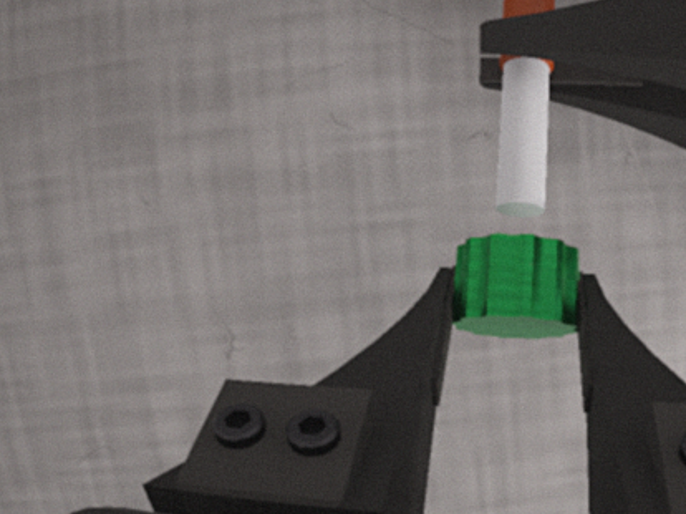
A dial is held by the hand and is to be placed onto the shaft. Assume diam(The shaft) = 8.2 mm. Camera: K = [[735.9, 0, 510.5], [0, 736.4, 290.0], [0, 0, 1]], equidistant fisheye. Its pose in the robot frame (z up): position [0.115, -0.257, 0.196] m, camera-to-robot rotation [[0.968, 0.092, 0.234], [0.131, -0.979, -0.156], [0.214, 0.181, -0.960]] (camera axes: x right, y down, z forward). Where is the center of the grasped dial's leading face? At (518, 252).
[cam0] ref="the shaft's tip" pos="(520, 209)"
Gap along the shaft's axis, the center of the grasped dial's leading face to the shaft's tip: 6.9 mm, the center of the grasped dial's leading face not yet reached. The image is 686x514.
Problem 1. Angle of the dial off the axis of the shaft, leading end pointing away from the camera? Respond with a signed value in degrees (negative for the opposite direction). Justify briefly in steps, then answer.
Leading end at (518, 252)
10 mm back along its center line: (515, 309)
If it were straight, that would be at (515, 310)
The difference has a component of 0.4 px towards the camera
At about 1.03 px/mm, that's 0.4 / 1.03 = 0.4 mm
Its rear end leans asin(0.4 / 10) = 2° that way, so its leading end points away from the camera
Final answer: 2
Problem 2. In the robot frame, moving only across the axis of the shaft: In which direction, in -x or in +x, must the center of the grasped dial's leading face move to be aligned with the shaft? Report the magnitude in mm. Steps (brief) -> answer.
Move right ≈ 0.0 mm, along [0.97, 0.09, 0.23]
Move away from the camera ≈ -1.8 mm, along [0.25, -0.35, -0.91]
x: 0.0 × 0.97 + -1.8 × 0.25 = -0.4 mm
Final answer: -x, 0.4 mm
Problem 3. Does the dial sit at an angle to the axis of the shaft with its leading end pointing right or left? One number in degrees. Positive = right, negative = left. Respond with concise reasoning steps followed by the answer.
Leading end at (518, 252)
10 mm back along its center line: (515, 309)
If it were straight, that would be at (515, 310)
The difference has a component of 0.1 px left
At about 6.01 px/mm, that's 0.1 / 6.01 = 0.0 mm
Its rear end leans asin(0.0 / 10) = 0° that way
Final answer: 0
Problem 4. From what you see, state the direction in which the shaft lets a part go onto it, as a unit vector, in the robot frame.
[0.00, 0.93, -0.36]
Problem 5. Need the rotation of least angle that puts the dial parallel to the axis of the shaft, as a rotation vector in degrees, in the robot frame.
[2, 0, 1]
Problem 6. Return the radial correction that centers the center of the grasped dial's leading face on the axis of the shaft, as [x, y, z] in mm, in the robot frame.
[-0.5, 0.6, 1.6]
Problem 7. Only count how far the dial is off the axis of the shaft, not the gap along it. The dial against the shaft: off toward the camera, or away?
away
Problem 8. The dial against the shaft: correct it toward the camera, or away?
toward the camera
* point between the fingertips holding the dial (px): (517, 280)
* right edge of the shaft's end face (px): (544, 210)
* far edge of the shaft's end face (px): (519, 216)
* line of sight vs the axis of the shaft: 72°
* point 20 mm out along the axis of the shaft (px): (514, 326)
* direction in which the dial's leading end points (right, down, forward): [0.05, -0.97, 0.23]
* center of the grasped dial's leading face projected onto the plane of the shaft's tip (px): (520, 213)
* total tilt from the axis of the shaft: 2°
